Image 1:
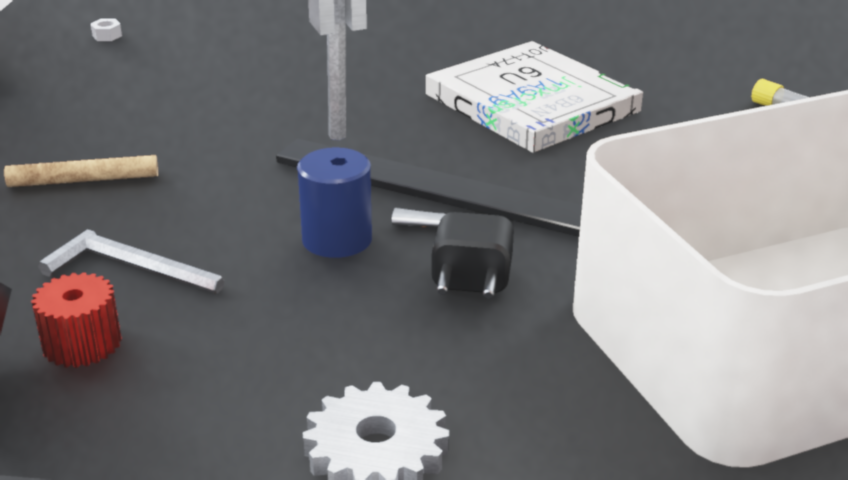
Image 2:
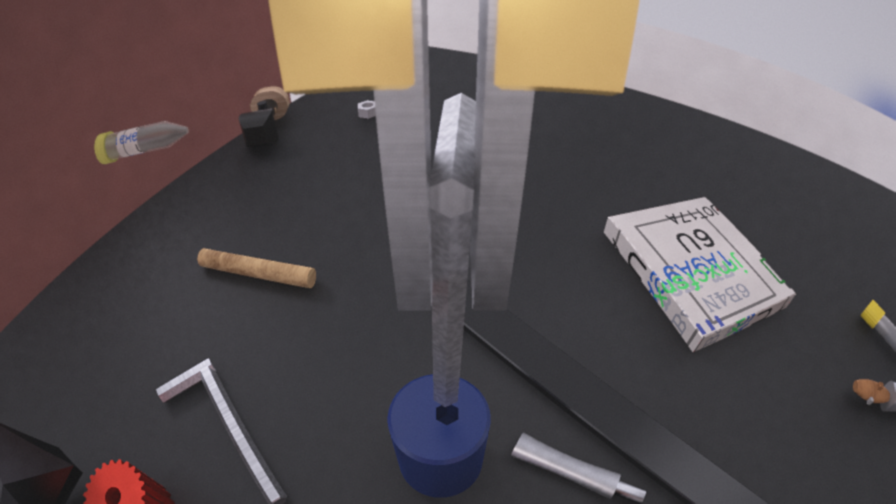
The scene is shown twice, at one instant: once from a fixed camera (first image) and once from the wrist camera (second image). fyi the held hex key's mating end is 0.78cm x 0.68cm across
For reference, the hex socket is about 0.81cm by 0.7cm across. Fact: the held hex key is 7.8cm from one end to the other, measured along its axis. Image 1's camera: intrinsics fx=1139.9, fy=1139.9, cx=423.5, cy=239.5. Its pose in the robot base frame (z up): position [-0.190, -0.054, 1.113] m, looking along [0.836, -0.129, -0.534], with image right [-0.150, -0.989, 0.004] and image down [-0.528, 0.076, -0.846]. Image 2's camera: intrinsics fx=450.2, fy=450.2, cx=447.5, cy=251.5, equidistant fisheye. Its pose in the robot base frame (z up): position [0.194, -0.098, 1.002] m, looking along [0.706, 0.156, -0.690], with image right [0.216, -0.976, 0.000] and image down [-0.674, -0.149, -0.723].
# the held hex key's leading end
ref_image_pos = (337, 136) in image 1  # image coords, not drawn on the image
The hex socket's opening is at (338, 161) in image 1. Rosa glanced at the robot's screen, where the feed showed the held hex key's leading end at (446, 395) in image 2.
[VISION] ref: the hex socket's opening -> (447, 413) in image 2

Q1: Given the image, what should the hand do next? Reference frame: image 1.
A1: Turn the held hex key 4.1° anticlockwise, as seen from its top. Then slide it straight in.
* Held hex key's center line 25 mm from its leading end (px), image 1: (336, 84)
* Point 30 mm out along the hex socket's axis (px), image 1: (336, 99)
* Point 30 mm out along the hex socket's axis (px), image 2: (446, 362)
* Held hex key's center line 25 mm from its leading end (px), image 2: (447, 349)
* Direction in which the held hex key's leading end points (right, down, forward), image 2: [-0.02, 0.70, 0.71]
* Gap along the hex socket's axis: 12.2 mm
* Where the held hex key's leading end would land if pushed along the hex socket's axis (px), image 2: (446, 413)
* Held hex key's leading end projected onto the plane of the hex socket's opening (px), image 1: (338, 161)
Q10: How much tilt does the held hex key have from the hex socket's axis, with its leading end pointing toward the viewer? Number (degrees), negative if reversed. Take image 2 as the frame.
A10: -1.8
